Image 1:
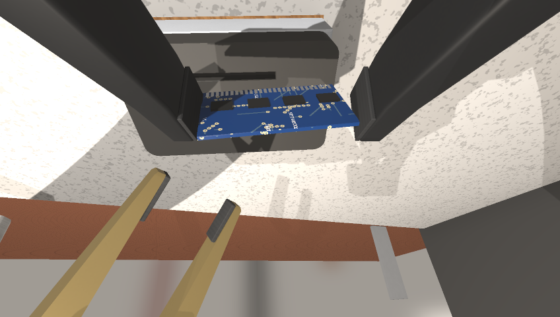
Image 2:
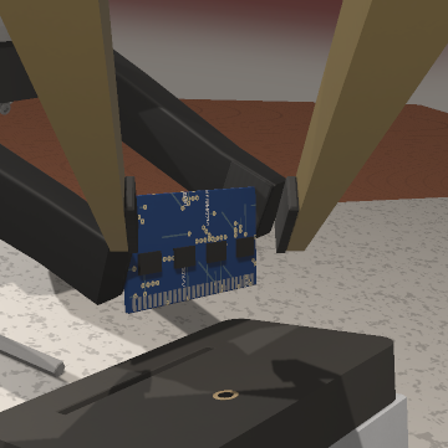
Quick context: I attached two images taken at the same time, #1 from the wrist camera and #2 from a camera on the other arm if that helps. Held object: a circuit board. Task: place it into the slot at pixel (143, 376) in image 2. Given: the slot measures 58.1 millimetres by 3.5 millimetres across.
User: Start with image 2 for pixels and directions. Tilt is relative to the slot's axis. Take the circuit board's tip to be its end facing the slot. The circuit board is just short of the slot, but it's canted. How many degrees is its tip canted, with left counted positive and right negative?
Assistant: +4°

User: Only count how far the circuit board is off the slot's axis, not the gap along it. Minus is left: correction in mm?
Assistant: -18 mm

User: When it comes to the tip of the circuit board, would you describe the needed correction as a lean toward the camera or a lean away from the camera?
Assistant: Away

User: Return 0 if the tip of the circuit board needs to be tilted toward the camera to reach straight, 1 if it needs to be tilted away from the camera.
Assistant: 1

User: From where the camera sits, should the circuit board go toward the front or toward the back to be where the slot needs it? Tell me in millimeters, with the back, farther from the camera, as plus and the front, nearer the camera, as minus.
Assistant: -18 mm

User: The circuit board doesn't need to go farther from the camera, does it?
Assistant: No, it doesn't.
